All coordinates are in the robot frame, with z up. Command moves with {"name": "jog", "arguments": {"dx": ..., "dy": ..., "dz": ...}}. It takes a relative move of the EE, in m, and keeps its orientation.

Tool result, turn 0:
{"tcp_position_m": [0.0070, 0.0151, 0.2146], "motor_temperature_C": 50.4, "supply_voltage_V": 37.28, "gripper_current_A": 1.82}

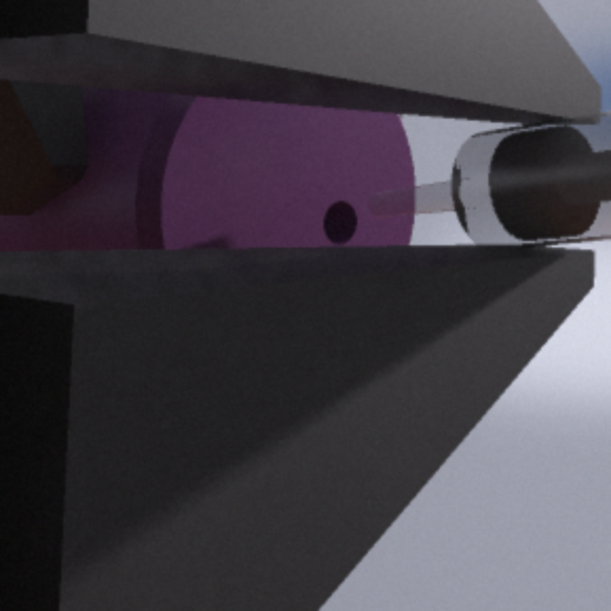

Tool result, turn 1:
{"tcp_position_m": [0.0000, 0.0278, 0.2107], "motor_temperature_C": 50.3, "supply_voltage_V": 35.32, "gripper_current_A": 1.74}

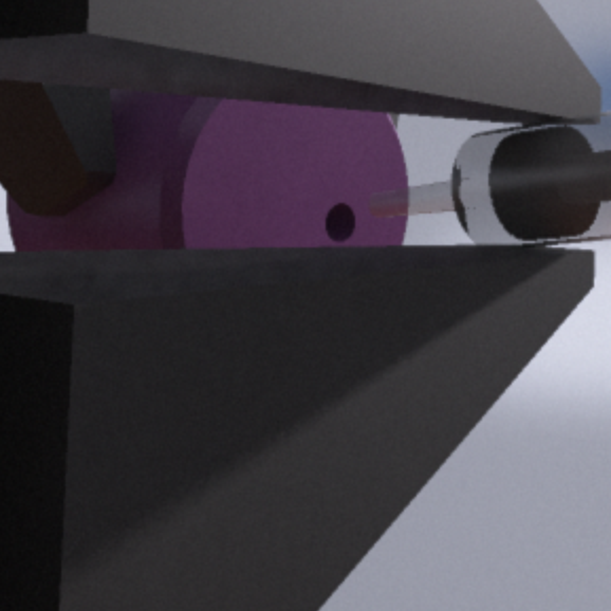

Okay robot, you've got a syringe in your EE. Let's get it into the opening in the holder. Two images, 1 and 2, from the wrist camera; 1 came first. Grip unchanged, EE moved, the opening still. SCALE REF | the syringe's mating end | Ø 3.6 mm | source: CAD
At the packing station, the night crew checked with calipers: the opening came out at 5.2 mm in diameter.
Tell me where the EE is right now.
[0.0000, 0.0278, 0.2107]
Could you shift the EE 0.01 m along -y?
{"name": "jog", "arguments": {"dx": 0.0000, "dy": -0.0100, "dz": 0.0000}}
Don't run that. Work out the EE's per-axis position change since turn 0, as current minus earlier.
[-0.0070, 0.0127, -0.0039]
